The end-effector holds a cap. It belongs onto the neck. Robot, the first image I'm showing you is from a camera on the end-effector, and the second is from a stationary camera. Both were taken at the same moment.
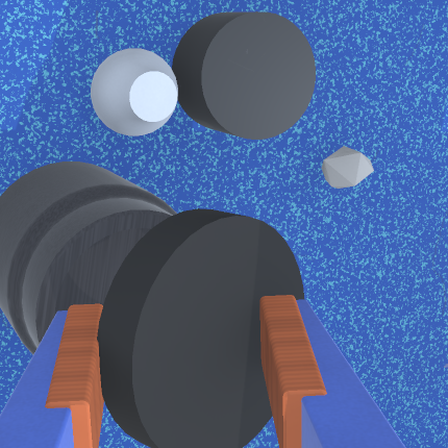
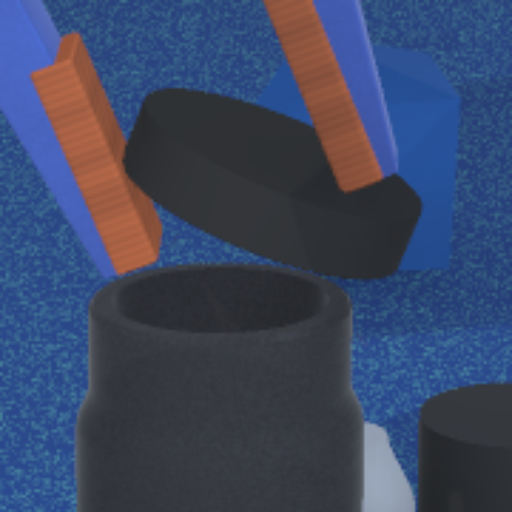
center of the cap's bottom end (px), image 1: (189, 326)
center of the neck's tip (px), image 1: (134, 308)
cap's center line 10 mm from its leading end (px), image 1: (220, 337)
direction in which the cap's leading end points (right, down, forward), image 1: [-0.69, -0.08, 0.72]
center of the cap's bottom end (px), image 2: (260, 211)
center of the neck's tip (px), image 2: (220, 299)
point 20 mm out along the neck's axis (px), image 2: (220, 194)
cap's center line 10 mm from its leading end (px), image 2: (280, 161)
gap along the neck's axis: 17.0 mm
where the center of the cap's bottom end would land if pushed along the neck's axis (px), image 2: (260, 300)
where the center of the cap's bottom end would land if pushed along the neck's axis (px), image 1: (162, 304)
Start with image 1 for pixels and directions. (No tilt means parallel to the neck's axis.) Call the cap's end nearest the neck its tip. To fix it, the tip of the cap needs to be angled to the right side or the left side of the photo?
It needs to be angled to the right side.
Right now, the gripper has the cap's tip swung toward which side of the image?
Left
